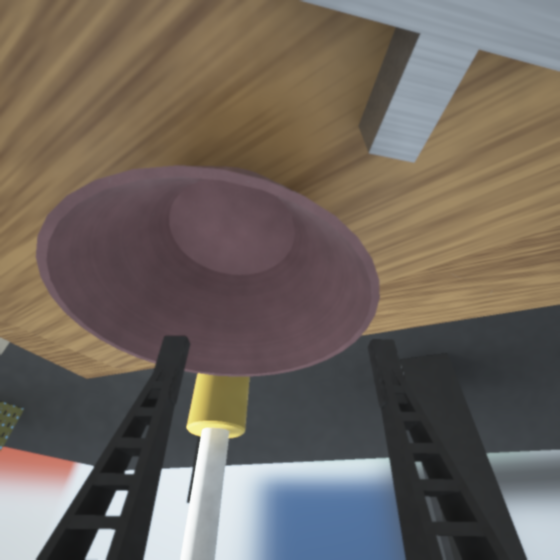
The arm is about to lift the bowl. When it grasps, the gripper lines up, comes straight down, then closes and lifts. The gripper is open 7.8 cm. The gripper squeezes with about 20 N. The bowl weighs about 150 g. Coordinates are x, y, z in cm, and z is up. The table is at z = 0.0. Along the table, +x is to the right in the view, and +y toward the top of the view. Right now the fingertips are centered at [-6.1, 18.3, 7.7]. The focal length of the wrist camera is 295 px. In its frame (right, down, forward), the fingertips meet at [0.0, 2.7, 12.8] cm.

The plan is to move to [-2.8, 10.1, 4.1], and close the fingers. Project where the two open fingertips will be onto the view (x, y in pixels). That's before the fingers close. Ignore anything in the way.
[272, 353] and [380, 355]

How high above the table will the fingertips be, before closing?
4.1 cm

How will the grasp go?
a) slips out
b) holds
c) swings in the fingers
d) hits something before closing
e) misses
e

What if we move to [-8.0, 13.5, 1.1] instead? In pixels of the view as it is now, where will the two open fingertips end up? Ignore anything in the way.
[197, 289] and [308, 291]

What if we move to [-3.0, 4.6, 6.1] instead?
[270, 406] and [365, 408]

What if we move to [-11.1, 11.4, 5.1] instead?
[147, 356] and [263, 358]

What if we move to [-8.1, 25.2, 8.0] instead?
[44, 214] and [354, 220]
